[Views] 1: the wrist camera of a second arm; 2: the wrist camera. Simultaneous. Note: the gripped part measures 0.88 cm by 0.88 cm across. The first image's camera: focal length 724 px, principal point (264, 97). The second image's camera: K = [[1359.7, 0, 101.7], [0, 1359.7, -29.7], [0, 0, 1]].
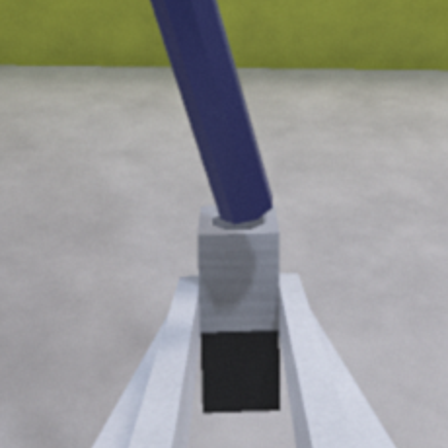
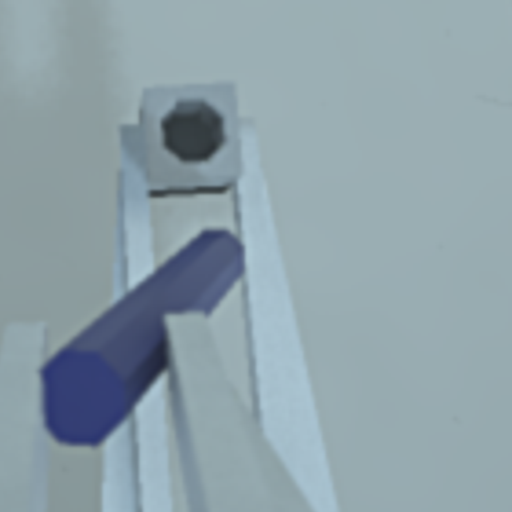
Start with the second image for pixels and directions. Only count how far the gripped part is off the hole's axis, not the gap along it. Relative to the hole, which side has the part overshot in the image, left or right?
Right
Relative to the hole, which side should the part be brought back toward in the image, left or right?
Left
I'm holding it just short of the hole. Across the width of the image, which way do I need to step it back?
To the left.
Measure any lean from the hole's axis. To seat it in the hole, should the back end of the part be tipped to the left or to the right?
right
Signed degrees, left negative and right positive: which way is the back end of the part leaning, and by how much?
-14°
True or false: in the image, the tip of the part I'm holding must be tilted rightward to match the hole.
False
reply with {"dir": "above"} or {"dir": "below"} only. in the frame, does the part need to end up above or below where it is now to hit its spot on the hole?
{"dir": "above"}
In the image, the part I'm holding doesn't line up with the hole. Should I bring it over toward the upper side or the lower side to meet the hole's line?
upper
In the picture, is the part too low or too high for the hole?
It's too low in the picture.
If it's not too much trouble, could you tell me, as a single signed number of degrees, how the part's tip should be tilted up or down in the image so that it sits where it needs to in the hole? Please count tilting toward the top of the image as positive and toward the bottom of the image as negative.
-11°
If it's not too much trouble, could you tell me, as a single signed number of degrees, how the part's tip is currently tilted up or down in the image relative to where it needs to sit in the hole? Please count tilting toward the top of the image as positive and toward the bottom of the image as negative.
+11°
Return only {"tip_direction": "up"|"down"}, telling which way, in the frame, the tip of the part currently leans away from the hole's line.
{"tip_direction": "up"}
